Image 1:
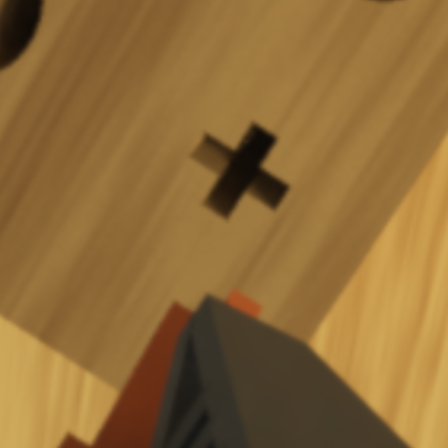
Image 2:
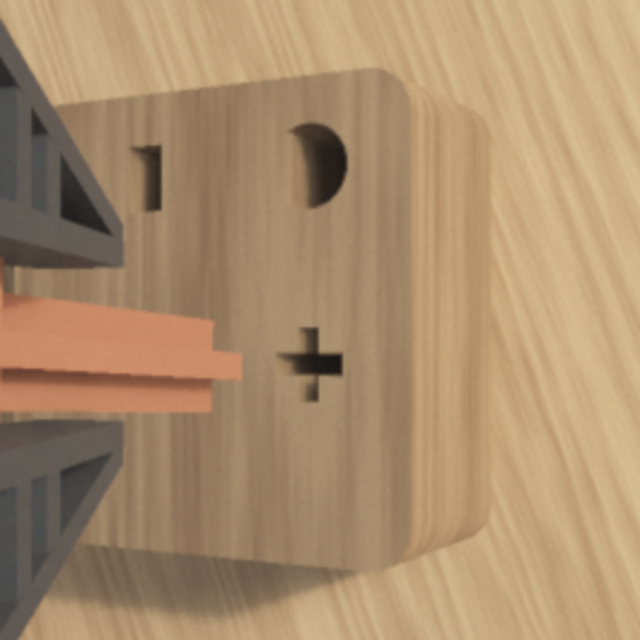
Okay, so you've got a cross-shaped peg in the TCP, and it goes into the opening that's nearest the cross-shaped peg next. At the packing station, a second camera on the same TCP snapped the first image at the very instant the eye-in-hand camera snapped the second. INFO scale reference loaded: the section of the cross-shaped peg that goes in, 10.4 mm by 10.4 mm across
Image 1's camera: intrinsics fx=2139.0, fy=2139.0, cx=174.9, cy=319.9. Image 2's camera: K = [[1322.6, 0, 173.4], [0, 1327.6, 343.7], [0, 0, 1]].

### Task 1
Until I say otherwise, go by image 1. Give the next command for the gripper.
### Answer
Tilt the cross-shaped peg's back end 3.2 degrees to the left, pivoting on its leading end. Shift the cross-shaped peg 7 mm to the left and 3 mm toward the top of the picture. Then slide it straight in.
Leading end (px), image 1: [218, 343]
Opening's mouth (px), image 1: [239, 171]
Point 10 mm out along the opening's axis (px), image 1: [220, 197]
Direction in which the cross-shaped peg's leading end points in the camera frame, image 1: [0.17, -0.31, 0.94]
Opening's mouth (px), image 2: [308, 364]
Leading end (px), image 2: [203, 366]
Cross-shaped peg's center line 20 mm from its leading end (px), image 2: [109, 360]
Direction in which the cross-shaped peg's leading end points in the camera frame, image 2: [0.50, 0.05, 0.86]
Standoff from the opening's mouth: 42 mm
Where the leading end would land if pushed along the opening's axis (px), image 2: [355, 362]
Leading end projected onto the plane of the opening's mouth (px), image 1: [300, 206]
